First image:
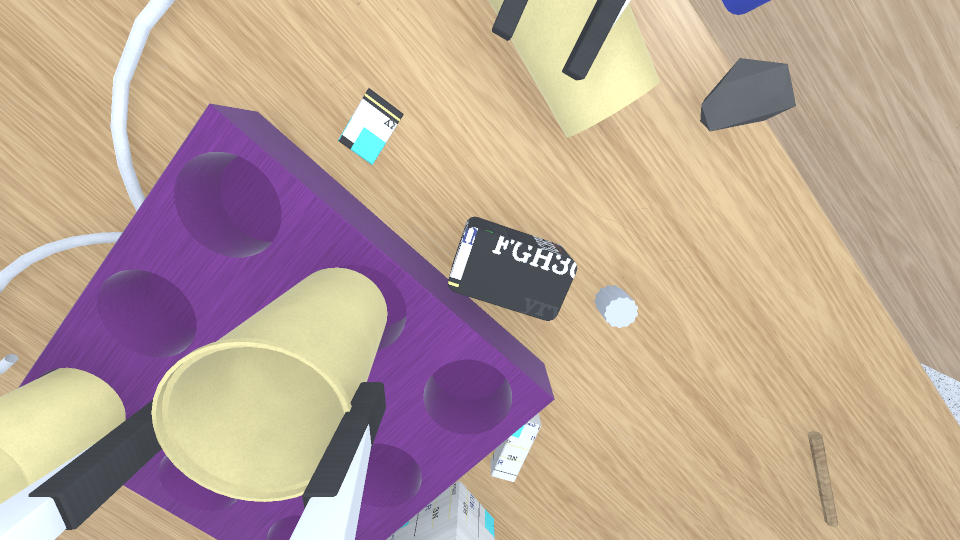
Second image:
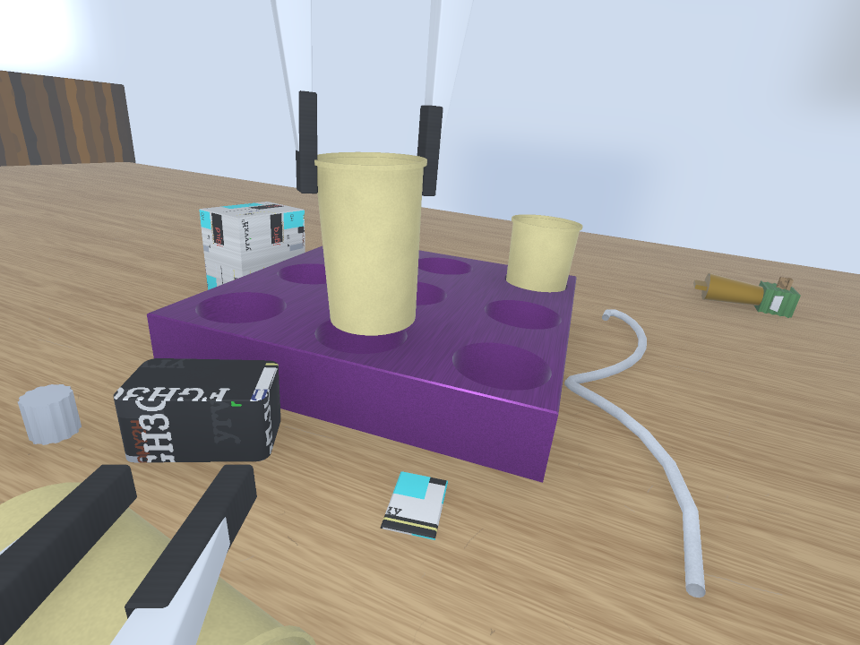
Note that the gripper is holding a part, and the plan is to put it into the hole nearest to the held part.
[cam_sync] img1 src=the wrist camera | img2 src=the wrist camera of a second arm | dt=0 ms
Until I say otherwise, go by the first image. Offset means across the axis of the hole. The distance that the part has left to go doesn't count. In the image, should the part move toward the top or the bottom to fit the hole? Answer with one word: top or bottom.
bottom
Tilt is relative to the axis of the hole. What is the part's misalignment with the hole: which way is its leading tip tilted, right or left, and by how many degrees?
Left, 4 degrees
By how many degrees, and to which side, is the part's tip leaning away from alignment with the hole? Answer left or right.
4 degrees, left
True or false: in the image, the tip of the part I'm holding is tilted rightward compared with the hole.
False
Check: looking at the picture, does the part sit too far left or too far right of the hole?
Too far left
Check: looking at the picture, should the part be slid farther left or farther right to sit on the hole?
Farther right
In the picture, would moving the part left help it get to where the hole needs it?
No
